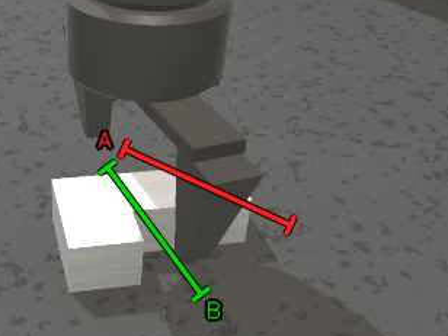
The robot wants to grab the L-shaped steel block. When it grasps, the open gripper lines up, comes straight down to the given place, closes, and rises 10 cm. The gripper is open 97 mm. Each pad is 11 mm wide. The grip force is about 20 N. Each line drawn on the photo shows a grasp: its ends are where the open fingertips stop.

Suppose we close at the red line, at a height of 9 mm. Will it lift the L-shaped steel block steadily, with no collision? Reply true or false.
false
